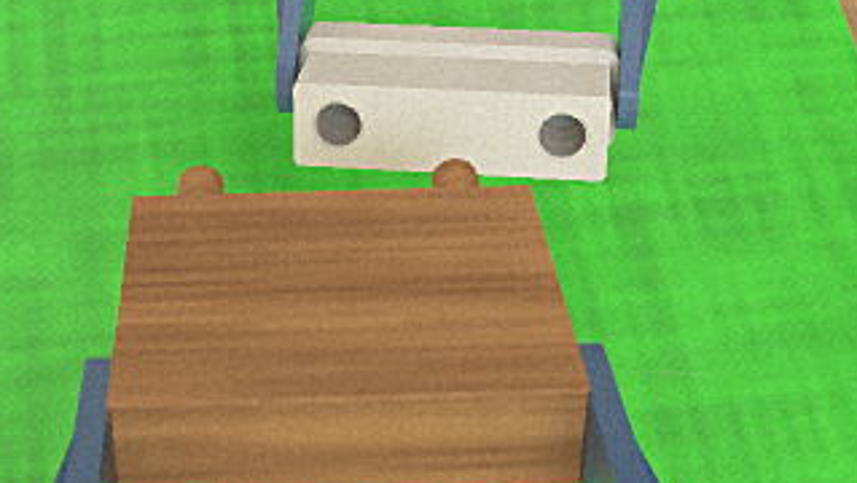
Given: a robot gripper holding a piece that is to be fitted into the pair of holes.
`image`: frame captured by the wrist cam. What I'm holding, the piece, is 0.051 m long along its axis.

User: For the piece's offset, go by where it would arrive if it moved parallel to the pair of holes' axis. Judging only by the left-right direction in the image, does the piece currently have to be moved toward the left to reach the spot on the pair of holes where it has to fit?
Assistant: No
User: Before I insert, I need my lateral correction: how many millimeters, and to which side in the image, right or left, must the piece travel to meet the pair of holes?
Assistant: 13.5 mm, right
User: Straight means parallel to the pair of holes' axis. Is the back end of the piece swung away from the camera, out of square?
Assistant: Yes
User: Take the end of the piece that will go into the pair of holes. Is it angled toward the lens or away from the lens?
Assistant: Toward the lens
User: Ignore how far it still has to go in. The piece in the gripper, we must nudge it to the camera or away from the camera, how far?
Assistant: Away from the camera, 1.1 mm.
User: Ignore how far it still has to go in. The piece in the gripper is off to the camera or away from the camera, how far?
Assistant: To the camera, 1.1 mm.
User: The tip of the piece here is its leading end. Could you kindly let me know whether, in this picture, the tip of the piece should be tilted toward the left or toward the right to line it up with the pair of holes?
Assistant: The tip should be tilted toward the right.
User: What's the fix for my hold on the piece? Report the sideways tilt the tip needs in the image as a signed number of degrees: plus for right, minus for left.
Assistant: 11.4°
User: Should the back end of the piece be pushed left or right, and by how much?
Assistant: Left, 11.4°
